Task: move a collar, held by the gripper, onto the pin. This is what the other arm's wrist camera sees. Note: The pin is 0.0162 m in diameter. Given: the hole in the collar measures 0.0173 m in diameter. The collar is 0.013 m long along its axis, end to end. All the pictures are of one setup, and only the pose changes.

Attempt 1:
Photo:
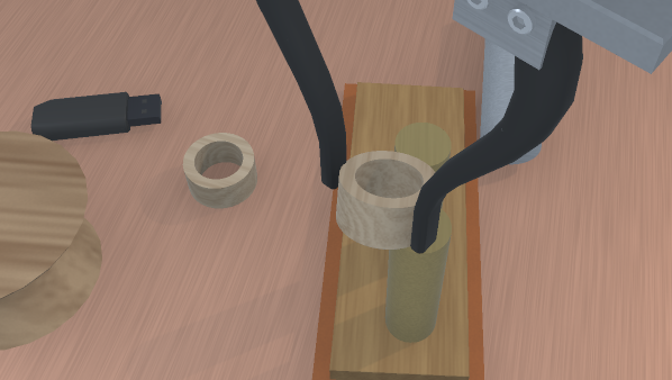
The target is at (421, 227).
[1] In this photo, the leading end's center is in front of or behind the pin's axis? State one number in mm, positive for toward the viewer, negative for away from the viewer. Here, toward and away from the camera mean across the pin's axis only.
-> 1.3
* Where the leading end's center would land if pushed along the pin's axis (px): (383, 228)
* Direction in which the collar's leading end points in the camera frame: [-0.11, 0.86, 0.50]
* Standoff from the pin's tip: 4.4 mm

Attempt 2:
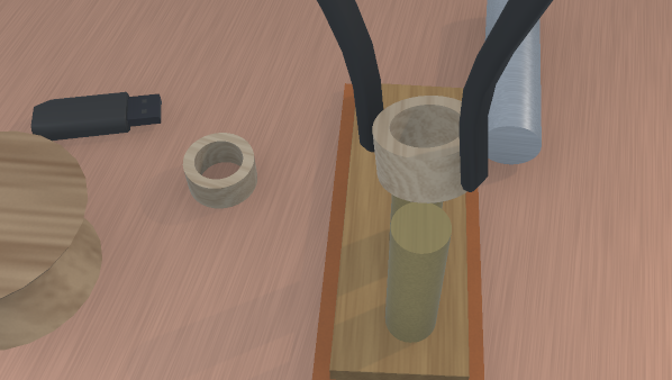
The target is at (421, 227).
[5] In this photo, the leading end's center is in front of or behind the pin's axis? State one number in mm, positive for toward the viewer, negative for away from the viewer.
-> 0.0
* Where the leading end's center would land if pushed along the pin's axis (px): (422, 227)
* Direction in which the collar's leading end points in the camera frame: [0.06, 0.82, 0.57]
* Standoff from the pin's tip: 25.7 mm

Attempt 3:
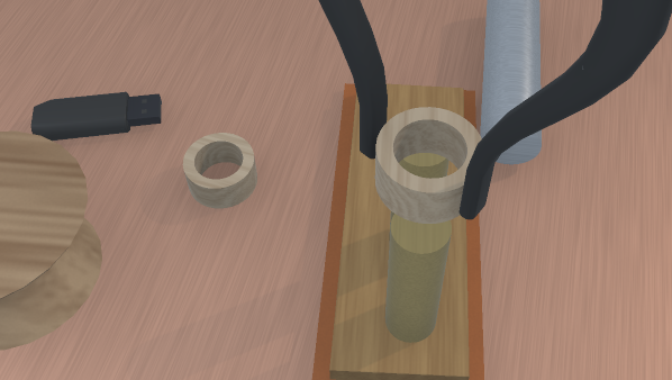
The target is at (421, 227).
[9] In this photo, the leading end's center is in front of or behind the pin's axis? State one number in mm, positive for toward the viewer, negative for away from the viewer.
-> 0.0
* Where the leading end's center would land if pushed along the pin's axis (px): (421, 227)
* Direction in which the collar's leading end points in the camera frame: [-0.05, 0.64, 0.77]
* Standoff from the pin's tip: 21.0 mm
